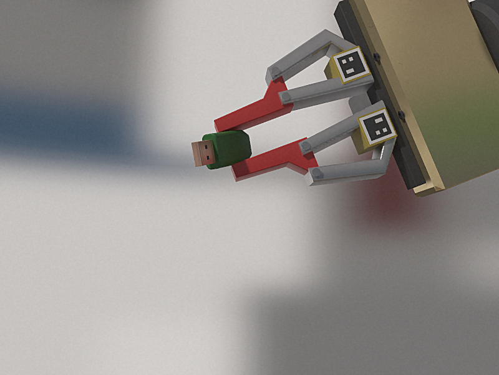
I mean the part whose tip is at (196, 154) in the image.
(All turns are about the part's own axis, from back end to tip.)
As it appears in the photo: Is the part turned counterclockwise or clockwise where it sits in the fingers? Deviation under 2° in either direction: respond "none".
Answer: Clockwise
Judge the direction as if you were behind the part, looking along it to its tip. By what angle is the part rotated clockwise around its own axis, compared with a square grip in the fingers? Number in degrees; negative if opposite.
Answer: -16
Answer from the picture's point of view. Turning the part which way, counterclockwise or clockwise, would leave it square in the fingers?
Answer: Counterclockwise
